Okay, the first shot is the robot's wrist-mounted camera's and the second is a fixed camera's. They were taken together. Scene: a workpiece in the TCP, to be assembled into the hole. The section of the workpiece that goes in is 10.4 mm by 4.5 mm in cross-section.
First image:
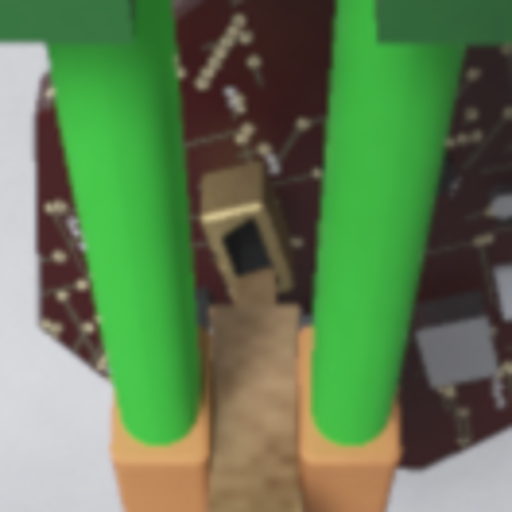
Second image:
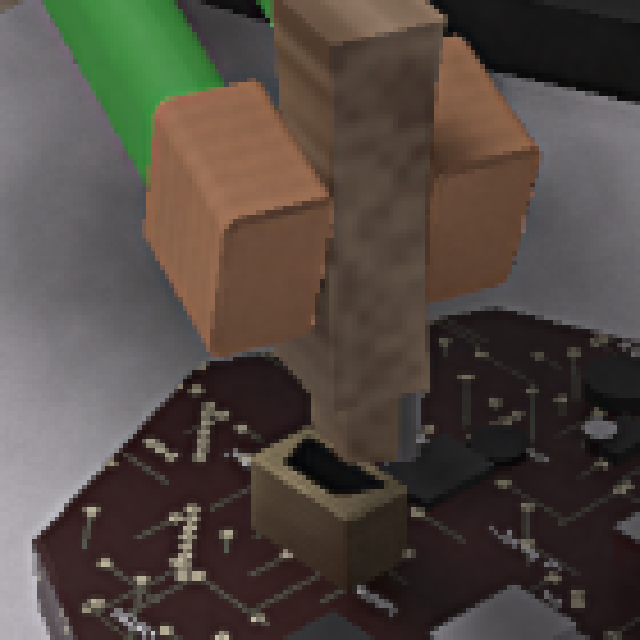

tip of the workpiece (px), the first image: (254, 301)
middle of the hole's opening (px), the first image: (248, 256)
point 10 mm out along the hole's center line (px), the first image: (248, 315)
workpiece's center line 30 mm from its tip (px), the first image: (254, 502)
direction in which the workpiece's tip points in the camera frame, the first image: [0.00, -0.76, 0.65]
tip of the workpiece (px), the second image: (349, 437)
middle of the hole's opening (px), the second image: (328, 469)
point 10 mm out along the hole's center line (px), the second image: (329, 373)
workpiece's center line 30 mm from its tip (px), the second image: (355, 118)
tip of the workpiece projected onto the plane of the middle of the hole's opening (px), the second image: (349, 482)
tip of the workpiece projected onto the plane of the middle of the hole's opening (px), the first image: (254, 273)

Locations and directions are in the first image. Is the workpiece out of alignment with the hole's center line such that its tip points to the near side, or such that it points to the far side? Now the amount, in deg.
0.0°

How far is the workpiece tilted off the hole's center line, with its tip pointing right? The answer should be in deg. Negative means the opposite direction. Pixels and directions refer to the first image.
0.0

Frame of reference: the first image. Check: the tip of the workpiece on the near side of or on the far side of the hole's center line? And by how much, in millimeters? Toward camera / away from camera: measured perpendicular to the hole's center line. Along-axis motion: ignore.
far side, 2.6 mm

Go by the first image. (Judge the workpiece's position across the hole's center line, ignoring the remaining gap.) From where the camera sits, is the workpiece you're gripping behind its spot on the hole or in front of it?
Behind

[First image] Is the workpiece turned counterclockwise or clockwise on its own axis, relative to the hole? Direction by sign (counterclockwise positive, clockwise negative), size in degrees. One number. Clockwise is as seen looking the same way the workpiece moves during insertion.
-16.4

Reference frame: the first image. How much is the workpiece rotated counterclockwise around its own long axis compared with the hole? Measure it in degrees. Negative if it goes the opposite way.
-16.4

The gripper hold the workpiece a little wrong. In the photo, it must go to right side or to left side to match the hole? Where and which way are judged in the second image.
Left side

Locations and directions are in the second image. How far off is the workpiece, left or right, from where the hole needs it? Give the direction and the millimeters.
1.8 mm right
